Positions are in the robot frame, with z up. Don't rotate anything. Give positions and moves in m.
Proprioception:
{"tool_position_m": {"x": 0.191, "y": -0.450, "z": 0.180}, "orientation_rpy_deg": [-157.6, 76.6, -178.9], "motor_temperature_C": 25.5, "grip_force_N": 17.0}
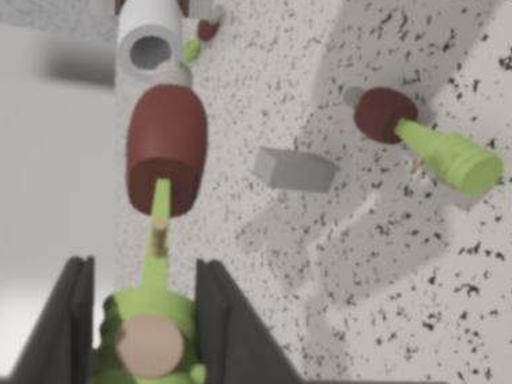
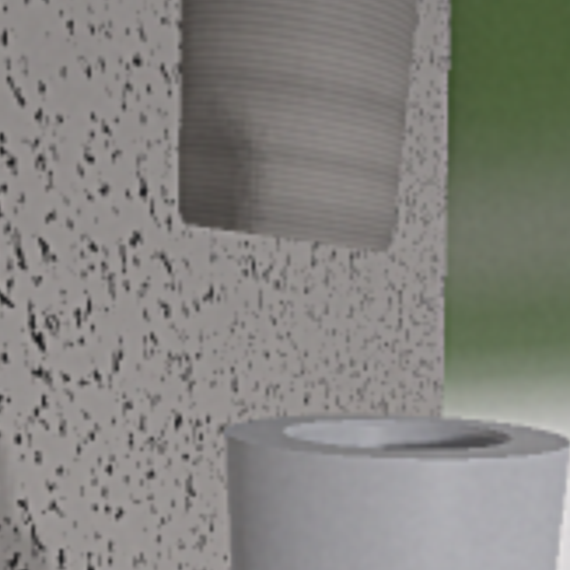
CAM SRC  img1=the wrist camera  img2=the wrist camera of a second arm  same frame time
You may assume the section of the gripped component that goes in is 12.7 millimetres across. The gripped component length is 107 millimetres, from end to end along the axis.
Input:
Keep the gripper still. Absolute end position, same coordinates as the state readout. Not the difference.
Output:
{"x": 0.191, "y": -0.450, "z": 0.180}
